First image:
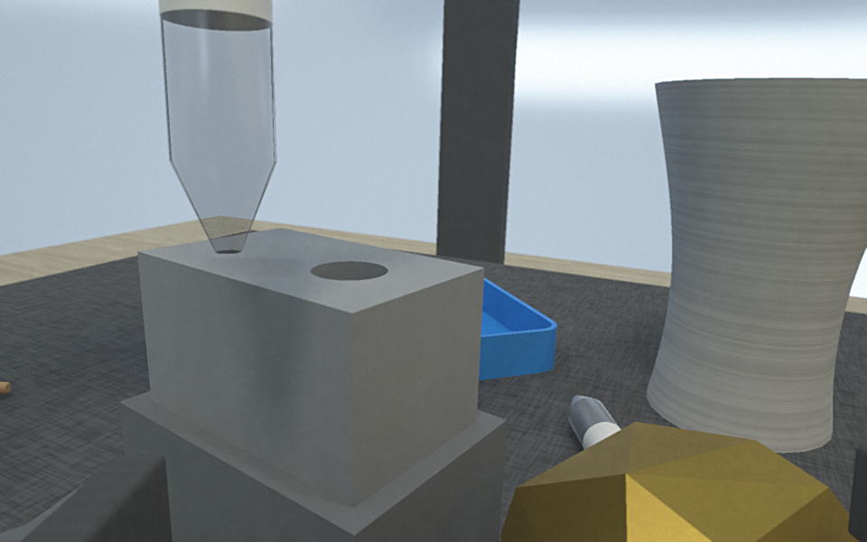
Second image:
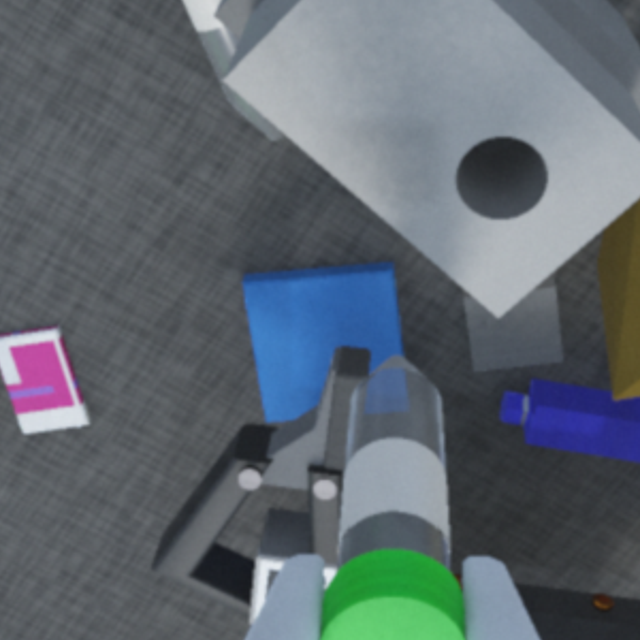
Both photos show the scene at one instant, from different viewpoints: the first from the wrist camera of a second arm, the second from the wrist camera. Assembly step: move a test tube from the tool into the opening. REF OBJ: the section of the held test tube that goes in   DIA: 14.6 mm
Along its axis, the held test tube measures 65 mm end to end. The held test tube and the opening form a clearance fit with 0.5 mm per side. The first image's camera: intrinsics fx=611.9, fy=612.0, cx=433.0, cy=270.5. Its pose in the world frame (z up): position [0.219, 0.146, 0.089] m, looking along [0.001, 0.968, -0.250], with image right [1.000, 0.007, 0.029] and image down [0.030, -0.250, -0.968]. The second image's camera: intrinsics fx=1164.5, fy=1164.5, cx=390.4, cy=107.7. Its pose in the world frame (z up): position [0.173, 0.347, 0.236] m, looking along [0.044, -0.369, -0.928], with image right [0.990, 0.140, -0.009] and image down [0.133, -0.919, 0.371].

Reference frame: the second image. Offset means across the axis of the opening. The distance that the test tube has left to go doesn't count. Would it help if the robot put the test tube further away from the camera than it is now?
No
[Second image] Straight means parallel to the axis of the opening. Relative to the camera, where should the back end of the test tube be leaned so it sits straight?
Away from the camera
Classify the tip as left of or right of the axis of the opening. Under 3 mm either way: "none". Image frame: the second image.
Left
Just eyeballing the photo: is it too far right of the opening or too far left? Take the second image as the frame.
It's too far left.
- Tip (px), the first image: (228, 251)
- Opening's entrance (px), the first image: (349, 270)
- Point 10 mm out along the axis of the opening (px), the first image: (349, 221)
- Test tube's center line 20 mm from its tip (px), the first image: (222, 111)
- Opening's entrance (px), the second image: (501, 178)
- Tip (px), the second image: (396, 364)
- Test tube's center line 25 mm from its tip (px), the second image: (395, 452)
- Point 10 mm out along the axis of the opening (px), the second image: (506, 205)
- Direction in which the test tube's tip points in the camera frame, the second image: [0.01, -0.32, 0.95]
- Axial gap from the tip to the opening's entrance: 10.6 mm
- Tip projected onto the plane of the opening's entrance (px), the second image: (396, 330)
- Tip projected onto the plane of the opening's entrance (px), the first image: (232, 320)
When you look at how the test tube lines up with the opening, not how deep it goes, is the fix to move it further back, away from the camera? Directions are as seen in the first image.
Yes
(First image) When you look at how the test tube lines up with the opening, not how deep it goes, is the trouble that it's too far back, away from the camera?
No
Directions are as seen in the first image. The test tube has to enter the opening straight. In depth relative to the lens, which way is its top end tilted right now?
Away from the lens
